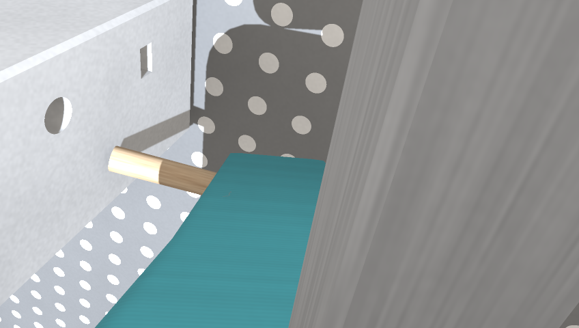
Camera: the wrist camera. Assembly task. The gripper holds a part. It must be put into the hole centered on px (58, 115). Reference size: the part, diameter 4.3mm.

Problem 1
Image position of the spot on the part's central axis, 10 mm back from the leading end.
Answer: [172, 174]

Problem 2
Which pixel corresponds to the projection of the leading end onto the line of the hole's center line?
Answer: [63, 117]

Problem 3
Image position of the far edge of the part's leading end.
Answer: [116, 159]

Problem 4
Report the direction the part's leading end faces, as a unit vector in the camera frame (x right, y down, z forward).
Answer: [-0.96, -0.26, -0.11]

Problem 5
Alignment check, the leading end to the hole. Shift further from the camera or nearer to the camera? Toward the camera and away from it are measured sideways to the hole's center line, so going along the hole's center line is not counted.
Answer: nearer

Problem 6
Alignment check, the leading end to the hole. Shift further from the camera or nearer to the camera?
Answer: nearer

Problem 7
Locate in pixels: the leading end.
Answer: [113, 158]

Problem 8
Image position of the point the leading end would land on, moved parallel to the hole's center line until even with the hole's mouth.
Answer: [108, 156]

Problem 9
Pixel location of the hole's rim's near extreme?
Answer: [46, 110]

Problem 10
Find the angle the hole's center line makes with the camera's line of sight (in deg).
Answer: 53

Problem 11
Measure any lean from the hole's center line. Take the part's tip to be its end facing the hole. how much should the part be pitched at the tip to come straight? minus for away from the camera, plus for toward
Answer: -17°

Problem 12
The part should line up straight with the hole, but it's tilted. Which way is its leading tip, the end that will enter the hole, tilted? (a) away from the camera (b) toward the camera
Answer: b
